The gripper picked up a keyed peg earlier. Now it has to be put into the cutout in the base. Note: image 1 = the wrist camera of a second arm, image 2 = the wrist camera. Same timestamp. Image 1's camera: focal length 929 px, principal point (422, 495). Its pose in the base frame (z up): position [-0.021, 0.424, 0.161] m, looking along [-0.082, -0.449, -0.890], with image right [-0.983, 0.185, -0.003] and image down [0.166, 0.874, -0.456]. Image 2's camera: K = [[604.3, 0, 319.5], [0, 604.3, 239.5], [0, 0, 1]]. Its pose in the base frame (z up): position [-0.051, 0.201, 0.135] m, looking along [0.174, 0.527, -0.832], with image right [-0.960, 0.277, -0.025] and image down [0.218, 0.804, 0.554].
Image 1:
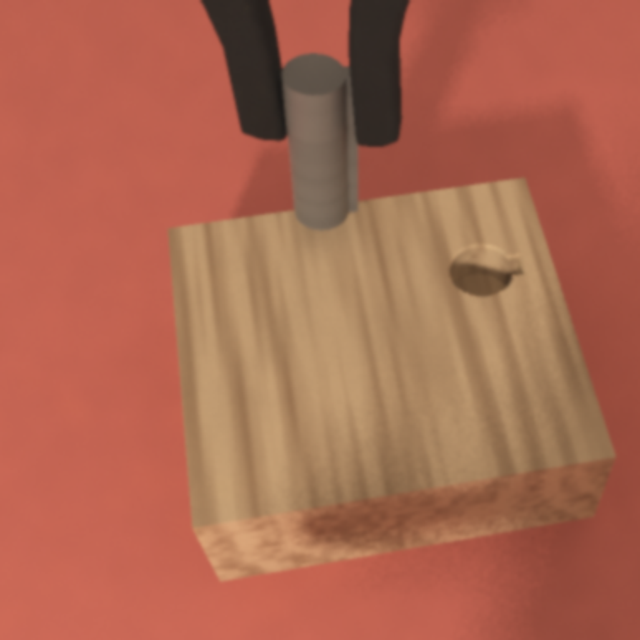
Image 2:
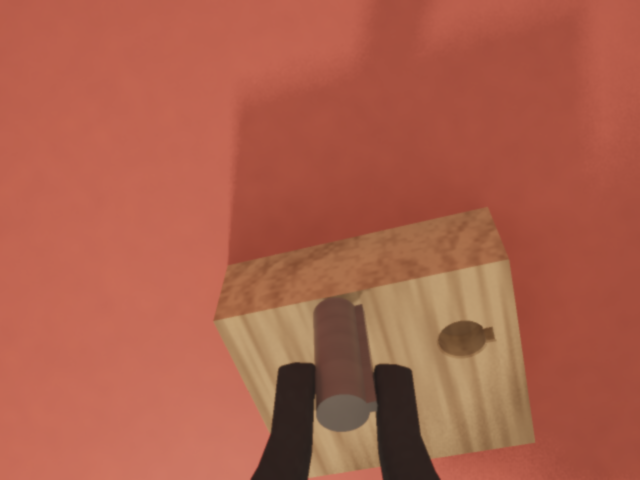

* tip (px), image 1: (321, 210)
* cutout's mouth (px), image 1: (481, 269)
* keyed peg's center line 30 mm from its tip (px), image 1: (313, 74)
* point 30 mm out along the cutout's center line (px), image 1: (491, 144)
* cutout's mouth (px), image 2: (462, 339)
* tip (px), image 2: (335, 315)
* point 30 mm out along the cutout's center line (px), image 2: (487, 440)
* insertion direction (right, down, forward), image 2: [0.02, -0.55, 0.83]
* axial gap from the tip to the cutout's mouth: 2.7 mm
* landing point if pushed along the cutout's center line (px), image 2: (335, 307)
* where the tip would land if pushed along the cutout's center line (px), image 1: (322, 220)

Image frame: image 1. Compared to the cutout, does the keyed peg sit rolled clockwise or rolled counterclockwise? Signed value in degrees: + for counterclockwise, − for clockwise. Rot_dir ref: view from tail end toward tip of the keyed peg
0

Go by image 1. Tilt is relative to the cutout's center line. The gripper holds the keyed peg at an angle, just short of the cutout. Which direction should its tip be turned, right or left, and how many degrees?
Right, 3 degrees

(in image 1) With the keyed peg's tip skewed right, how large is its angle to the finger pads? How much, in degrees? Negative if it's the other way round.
-3

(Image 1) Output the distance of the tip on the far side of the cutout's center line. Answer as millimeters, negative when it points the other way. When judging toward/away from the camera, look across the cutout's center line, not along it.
+13.8

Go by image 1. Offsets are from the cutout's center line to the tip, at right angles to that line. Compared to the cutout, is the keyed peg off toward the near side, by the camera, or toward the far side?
Toward the far side, 13.8 mm.

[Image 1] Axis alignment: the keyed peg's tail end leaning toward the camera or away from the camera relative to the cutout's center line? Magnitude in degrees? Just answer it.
away, 1 deg

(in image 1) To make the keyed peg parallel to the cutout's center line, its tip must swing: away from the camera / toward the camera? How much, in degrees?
away, 1 deg

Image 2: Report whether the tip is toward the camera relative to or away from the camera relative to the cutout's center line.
toward
